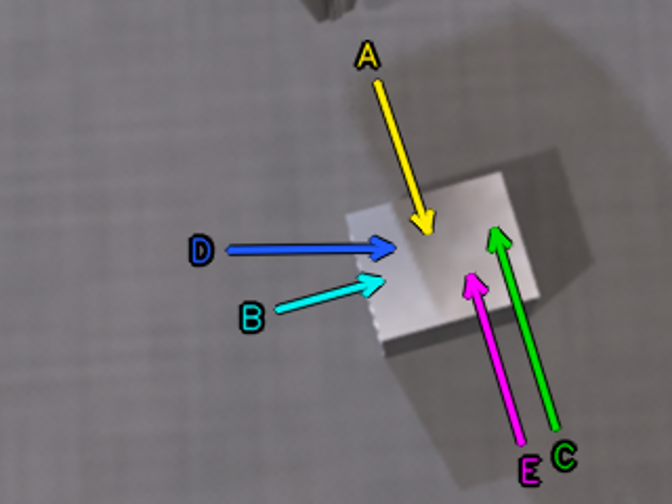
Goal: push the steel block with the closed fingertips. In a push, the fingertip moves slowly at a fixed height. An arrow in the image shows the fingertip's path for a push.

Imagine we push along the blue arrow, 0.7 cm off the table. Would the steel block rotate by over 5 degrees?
Yes

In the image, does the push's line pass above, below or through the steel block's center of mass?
Above it

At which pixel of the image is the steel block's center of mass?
(440, 268)

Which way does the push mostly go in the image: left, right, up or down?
right

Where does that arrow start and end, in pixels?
From (230, 250) to (390, 248)
